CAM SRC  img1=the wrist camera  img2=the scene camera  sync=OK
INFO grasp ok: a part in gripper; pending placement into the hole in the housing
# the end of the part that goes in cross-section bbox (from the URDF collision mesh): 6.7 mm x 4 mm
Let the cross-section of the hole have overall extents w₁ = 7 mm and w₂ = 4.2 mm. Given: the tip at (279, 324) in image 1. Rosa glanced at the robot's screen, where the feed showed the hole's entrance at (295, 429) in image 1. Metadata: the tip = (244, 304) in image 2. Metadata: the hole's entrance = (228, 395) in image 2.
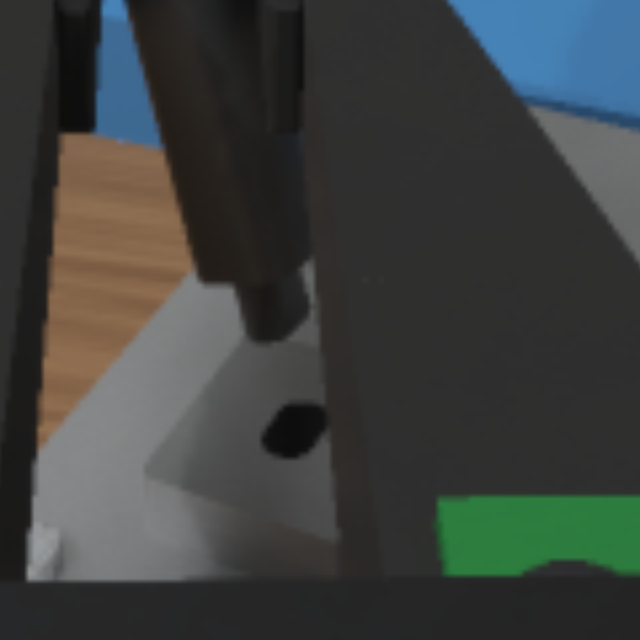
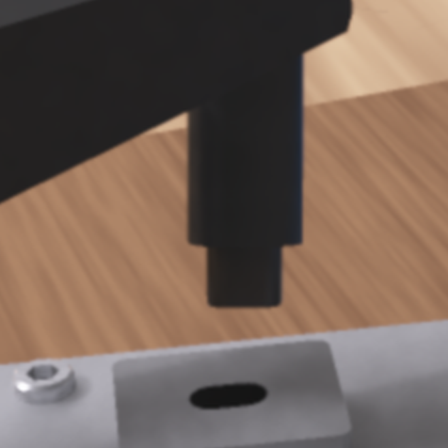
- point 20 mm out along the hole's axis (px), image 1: (299, 211)
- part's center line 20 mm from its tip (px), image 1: (217, 83)
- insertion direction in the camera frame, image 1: [0.00, 0.92, 0.39]
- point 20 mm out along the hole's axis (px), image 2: (213, 192)
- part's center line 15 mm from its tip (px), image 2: (244, 135)
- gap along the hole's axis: 8 mm
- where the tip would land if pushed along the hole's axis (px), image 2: (249, 379)
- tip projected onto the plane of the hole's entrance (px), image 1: (278, 404)

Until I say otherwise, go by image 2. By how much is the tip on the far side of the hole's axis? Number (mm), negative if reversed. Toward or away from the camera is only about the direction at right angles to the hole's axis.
+3

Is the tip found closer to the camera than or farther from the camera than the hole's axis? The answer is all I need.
farther

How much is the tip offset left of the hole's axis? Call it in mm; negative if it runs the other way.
-2

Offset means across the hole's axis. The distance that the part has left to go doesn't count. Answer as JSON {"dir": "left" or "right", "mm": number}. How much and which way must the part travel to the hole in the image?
{"dir": "left", "mm": 2}

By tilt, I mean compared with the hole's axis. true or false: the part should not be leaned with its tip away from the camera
false

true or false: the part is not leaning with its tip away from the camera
true

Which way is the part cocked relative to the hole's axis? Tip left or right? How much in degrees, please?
left, 4 degrees

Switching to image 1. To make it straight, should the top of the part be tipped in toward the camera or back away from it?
It should be tipped 12 degrees in toward the camera.

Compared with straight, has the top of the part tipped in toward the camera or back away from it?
It has tipped 12 degrees back away from the camera.
